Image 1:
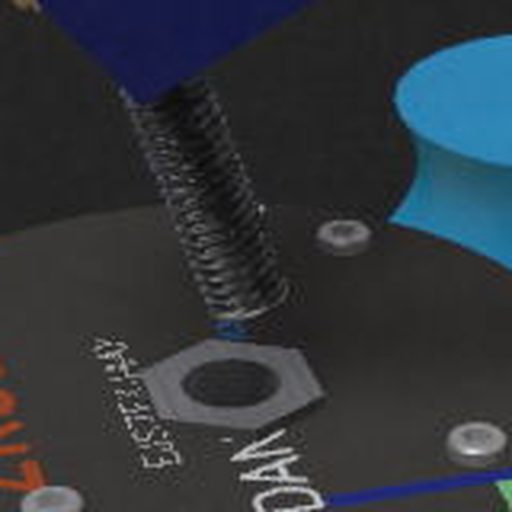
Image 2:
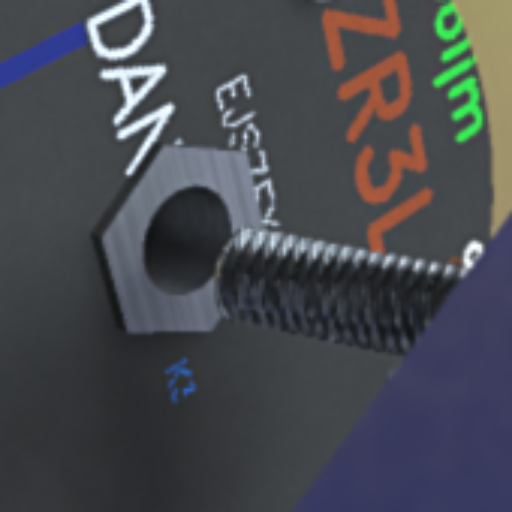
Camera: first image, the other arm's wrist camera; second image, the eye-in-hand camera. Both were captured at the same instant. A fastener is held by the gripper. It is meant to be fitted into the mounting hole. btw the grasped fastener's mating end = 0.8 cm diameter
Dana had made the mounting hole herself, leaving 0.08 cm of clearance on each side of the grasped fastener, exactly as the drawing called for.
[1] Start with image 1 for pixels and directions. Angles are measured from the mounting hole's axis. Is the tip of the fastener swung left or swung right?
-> It's swung right.
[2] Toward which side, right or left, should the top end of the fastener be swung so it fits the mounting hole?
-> right
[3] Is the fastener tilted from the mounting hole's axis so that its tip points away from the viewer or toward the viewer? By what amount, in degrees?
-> 1° toward
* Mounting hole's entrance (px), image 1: x=231, y=383
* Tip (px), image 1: x=250, y=301
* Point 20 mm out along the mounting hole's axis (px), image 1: x=225, y=190
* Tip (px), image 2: x=237, y=273
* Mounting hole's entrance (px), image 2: x=188, y=240
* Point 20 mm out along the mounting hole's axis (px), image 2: x=352, y=301
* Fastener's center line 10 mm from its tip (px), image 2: x=346, y=295
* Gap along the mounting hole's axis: 8.7 mm
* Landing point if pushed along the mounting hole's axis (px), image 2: x=168, y=247
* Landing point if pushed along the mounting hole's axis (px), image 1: x=252, y=382
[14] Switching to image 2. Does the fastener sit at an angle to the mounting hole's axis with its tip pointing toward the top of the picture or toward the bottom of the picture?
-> Down
